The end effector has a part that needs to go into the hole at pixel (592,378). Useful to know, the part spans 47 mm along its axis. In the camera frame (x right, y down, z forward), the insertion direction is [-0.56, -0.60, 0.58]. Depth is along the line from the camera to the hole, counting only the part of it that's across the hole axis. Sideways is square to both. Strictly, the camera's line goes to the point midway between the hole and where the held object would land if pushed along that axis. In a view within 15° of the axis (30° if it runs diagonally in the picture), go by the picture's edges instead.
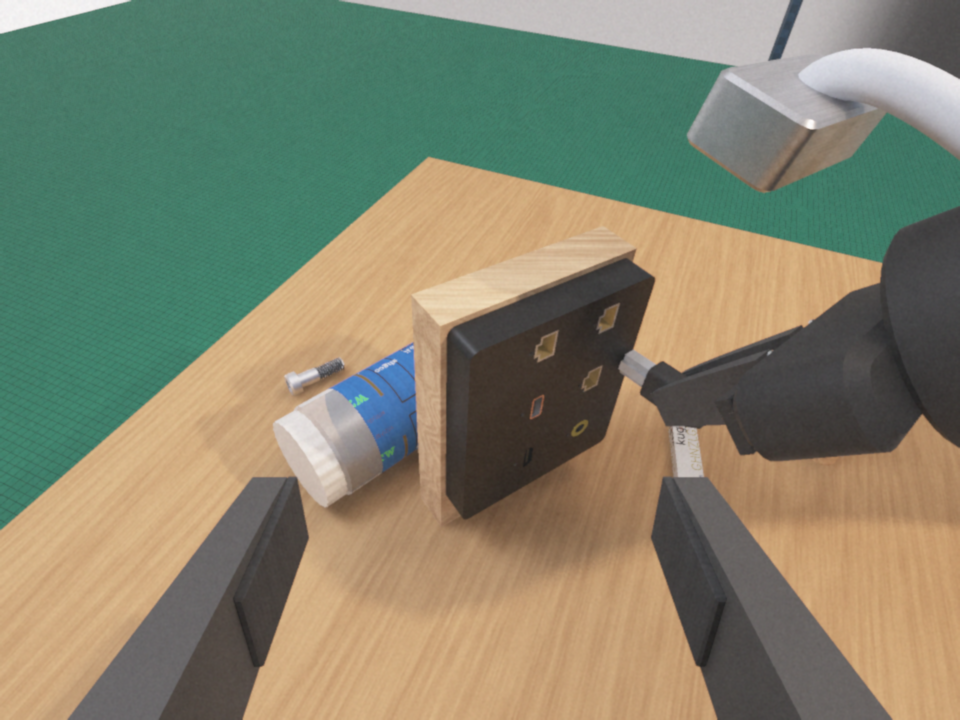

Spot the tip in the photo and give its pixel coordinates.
(626, 360)
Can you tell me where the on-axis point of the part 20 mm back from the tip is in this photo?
(659, 383)
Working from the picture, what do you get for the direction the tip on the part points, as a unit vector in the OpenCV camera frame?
[-0.65, -0.54, 0.53]
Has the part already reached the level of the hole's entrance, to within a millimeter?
Yes
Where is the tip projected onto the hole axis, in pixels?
(593, 379)
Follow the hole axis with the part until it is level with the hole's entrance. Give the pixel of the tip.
(625, 359)
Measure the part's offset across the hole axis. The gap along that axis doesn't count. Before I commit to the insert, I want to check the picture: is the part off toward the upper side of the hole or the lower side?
It's off toward the upper side in the picture.
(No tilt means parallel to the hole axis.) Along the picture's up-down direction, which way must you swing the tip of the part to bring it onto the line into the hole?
Upward
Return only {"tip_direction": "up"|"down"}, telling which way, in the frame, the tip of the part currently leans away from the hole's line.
{"tip_direction": "down"}
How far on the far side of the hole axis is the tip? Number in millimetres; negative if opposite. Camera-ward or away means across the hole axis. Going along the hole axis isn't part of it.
+13
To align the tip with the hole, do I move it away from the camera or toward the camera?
Toward
